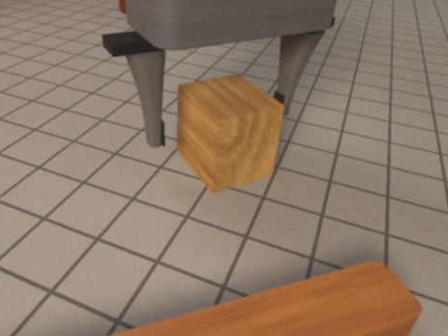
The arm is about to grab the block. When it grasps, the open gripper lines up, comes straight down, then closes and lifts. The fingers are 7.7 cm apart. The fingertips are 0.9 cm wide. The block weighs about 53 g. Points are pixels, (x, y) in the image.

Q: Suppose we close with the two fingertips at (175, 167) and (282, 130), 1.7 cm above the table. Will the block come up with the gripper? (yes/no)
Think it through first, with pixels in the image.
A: Way in: clear.
The fingers overlap it by 2.9 cm from their tips.
Width at the pads: 4.1 cm
Once gripped, the pads press on it about 5° from head-on.
Weight: about 53 g
Center of mass: (225, 130), 1.0 cm horizontally from the middle of where it's gripped
The pads can hold that.
Answer: yes
